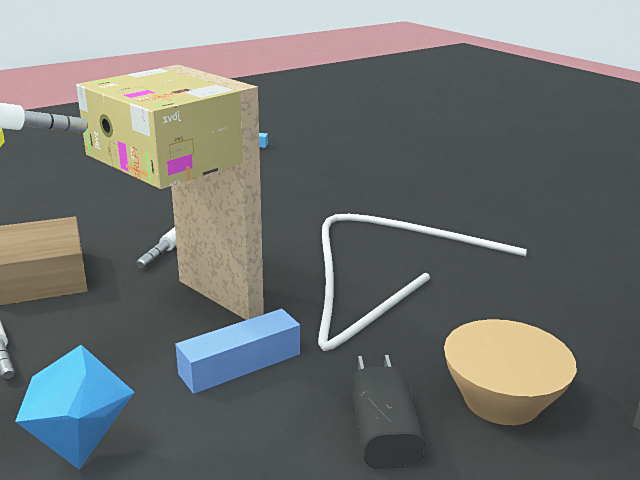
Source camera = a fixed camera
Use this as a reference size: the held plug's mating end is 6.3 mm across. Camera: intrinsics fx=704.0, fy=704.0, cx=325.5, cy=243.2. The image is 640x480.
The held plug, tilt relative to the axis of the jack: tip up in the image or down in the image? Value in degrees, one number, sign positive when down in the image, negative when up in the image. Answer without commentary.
17.6

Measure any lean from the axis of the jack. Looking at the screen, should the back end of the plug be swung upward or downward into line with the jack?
downward

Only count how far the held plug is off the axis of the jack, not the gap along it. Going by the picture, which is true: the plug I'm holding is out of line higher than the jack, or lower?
higher

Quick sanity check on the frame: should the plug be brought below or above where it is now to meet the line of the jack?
Below

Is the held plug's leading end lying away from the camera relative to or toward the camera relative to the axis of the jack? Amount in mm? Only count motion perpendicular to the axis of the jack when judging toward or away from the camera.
Toward, 3 mm

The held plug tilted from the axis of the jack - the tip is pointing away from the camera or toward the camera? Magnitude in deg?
Away, 5.8°

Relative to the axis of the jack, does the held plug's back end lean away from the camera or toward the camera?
Toward

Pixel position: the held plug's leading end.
(85, 125)

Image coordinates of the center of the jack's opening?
(106, 125)

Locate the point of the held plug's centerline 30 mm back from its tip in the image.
(18, 117)

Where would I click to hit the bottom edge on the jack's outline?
(108, 133)

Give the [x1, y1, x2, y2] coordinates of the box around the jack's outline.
[102, 118, 110, 133]

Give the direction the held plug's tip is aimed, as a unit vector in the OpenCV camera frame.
[0.65, -0.02, 0.76]

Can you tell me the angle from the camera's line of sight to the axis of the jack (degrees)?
62.0°

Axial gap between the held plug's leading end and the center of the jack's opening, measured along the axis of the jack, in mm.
11 mm

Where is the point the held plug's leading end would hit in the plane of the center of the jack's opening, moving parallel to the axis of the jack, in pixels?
(108, 120)
